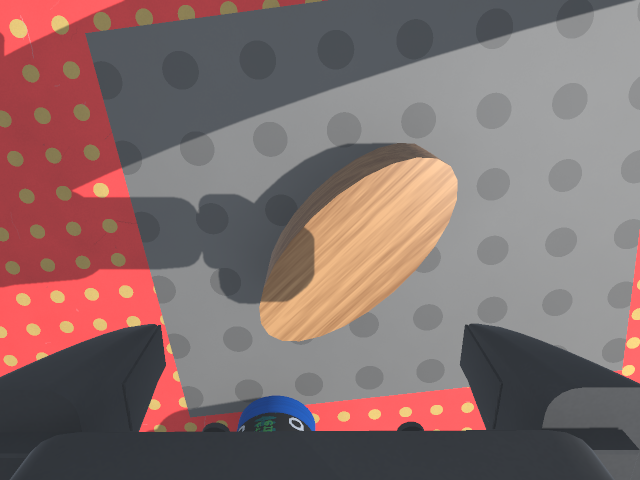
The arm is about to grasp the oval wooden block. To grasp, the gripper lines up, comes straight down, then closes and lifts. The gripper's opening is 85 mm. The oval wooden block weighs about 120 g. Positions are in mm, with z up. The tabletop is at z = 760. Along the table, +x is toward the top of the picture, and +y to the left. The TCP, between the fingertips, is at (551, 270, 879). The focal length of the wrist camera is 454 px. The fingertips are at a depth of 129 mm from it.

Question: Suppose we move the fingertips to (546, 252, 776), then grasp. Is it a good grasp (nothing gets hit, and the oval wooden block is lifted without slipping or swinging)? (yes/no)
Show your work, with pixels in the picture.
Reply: Open fingertips: (264, 239) and (433, 239)
Their height above the table: 16 mm
Way in: clear.
The fingers overlap it by 27 mm from their tips.
Width at the pads: 75 mm
Once gripped, the pads press on it about 10° from head-on.
Weight: about 120 g
Center of mass: (350, 239), 2 mm horizontally from the middle of where it's gripped
The pads can hold that.
Answer: yes

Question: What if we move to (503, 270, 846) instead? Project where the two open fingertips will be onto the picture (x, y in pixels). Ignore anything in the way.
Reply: (205, 404) and (423, 403)

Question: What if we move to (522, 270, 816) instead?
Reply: (216, 321) and (410, 321)

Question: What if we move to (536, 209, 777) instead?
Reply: (349, 257) and (515, 257)

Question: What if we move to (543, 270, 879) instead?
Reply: (166, 367) and (459, 366)
